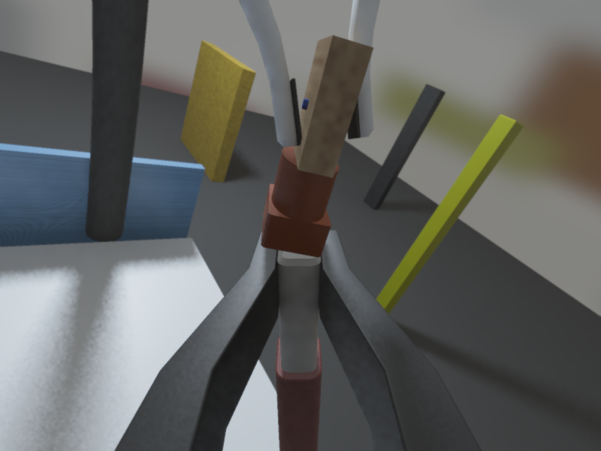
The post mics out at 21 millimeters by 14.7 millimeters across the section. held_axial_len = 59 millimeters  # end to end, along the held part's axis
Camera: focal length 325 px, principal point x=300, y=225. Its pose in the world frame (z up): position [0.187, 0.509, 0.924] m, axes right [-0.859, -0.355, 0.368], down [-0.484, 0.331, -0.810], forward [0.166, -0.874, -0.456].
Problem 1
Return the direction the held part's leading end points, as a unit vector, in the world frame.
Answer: [-0.13, 0.00, -0.99]
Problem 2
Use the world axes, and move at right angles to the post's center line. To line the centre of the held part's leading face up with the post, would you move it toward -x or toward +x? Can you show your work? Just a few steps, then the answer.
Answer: Move to the right ≈ 3.2 mm, along [-0.85, -0.37, 0.36]
Move away from the viewer ≈ -0.1 mm, along [0.39, -0.92, -0.02]
x: 3.2 × -0.85 + -0.1 × 0.39 = -2.8 mm
Answer: -x
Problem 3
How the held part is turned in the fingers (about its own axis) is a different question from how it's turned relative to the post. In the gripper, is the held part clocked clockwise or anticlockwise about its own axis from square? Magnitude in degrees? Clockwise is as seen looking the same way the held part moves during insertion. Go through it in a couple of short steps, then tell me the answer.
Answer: Across its leading end, its midline runs from x=262, y=227 to x=317, y=238
Square in the fingers, that would run from x=262, y=230 to x=315, y=235
So it's rolled about 12° clockwise
Answer: clockwise, 12 deg
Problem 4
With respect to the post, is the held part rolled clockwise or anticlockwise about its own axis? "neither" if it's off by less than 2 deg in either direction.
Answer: anticlockwise
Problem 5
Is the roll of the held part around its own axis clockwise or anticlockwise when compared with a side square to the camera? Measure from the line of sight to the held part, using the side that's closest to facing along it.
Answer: anticlockwise
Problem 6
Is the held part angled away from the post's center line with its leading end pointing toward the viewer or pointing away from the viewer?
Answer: toward
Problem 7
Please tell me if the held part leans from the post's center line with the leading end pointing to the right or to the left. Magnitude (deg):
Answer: left, 14 deg
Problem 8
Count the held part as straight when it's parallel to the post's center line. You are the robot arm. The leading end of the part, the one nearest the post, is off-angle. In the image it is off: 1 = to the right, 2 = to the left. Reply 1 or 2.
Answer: 2
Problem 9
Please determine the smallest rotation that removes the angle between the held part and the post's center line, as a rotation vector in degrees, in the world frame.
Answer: [-7, 12, 1]
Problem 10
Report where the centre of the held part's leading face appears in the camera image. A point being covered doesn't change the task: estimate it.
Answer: x=290, y=233
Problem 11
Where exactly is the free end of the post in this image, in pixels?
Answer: x=299, y=244
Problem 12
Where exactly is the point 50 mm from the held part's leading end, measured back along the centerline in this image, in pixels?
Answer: x=331, y=80
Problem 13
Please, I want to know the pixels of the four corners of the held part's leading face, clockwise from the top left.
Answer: x=263, y=211, x=313, y=221, x=321, y=258, x=260, y=247
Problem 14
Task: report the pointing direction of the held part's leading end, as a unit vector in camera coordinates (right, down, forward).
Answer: [-0.25, 0.87, 0.43]
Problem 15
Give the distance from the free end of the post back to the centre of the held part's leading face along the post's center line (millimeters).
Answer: 4.6 mm
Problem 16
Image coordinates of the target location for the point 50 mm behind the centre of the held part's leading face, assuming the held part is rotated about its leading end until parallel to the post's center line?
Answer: x=288, y=75
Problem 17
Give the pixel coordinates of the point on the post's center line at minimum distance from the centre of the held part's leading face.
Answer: x=299, y=233
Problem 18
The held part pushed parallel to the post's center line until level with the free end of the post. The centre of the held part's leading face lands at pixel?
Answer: x=290, y=244
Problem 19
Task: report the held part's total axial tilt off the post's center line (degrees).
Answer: 14 deg
